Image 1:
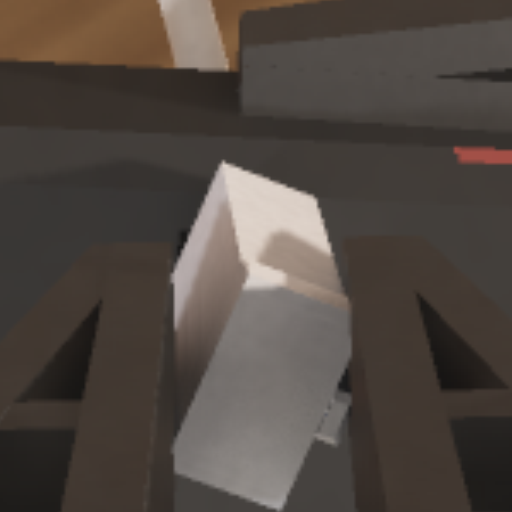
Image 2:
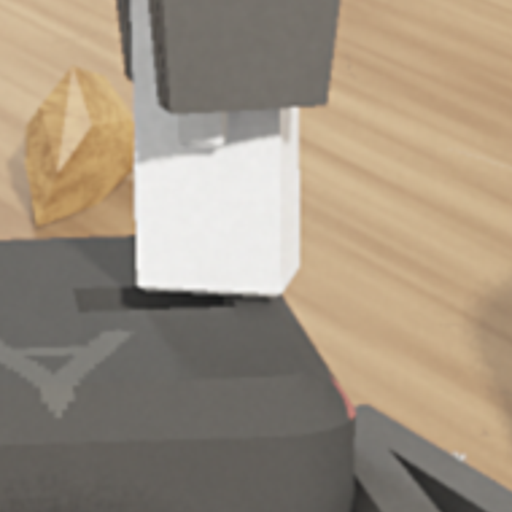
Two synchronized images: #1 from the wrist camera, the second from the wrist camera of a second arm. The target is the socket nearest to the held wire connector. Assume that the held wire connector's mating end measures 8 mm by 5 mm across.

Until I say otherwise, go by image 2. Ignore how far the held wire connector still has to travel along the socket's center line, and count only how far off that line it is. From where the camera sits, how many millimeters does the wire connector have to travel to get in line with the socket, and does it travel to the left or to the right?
3.7 mm, to the left
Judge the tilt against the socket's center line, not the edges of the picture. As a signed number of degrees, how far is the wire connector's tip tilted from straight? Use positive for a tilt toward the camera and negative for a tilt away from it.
-4°
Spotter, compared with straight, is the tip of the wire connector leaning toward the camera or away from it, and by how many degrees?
Away from the camera, 4°
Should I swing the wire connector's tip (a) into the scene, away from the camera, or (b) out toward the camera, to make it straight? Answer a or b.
b
